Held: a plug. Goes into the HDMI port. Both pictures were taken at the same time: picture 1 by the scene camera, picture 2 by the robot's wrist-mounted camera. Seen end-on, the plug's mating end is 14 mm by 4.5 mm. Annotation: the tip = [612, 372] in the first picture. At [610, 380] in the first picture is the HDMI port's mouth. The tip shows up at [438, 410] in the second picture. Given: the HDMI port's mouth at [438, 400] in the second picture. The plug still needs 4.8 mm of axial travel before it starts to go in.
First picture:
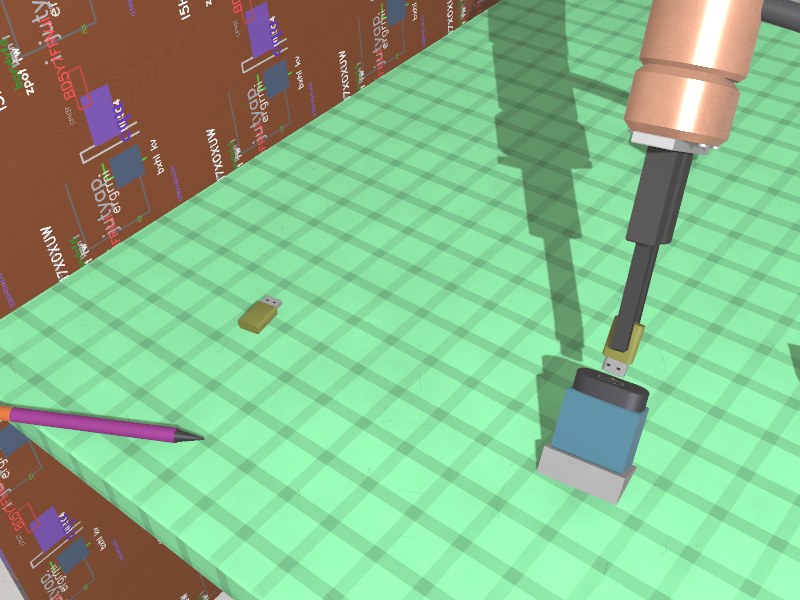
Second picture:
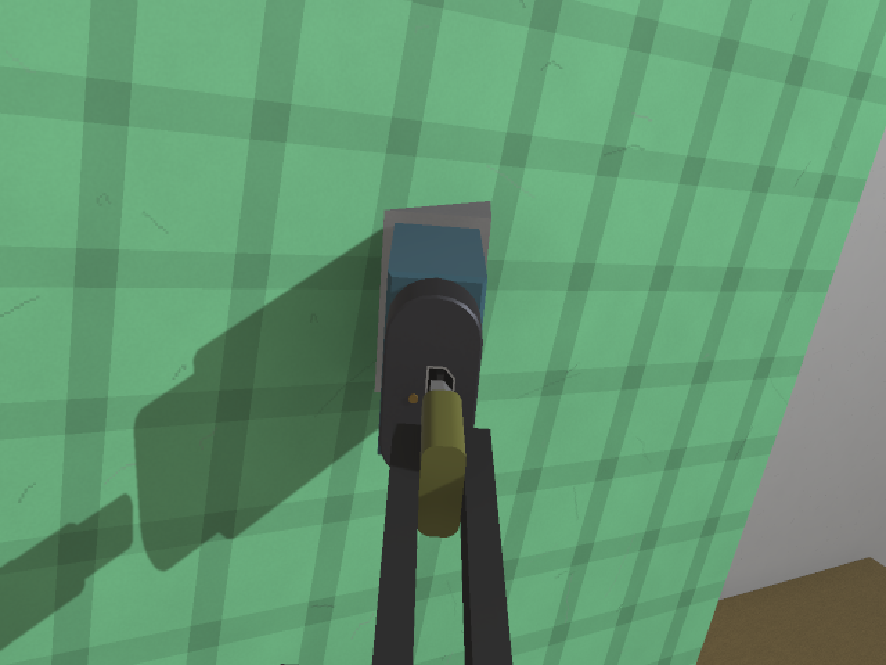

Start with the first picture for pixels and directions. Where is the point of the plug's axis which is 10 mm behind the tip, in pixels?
[617, 357]

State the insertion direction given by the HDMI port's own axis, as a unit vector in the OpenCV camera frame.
[-0.22, 0.95, 0.23]

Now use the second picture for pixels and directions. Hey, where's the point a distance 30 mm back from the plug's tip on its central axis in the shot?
[440, 484]

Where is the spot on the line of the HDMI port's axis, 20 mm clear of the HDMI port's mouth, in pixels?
[439, 447]

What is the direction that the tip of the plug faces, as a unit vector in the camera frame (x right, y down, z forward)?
[-0.01, -0.37, 0.93]

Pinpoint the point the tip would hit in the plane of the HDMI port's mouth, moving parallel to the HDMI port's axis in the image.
[438, 400]

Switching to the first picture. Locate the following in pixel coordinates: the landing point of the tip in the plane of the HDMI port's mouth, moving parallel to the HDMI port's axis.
[610, 380]

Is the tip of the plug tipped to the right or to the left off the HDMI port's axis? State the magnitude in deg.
Left, 2 deg

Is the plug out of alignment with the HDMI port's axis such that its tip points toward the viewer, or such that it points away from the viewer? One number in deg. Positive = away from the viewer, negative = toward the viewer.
1
